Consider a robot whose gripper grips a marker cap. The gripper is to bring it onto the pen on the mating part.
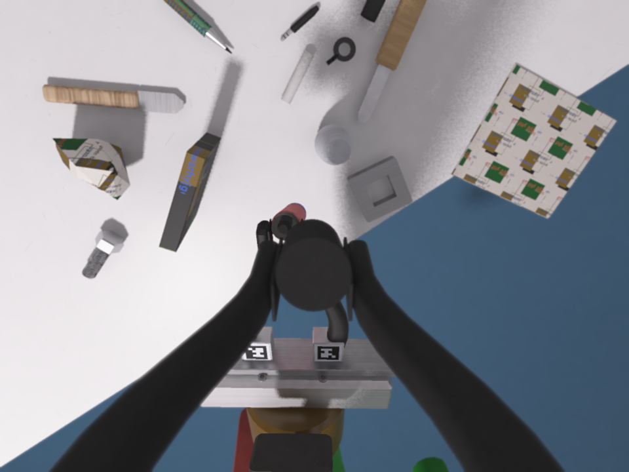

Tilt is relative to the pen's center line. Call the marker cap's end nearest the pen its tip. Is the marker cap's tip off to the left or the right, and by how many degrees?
The left, 2°
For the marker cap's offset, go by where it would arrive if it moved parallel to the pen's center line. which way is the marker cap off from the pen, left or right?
right
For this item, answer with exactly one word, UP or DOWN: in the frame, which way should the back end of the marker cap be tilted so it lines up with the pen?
UP
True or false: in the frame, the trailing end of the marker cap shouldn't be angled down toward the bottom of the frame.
True
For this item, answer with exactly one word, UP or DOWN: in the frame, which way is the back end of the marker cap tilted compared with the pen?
DOWN
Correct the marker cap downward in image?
Yes
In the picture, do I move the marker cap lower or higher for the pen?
Move it lower in the picture.
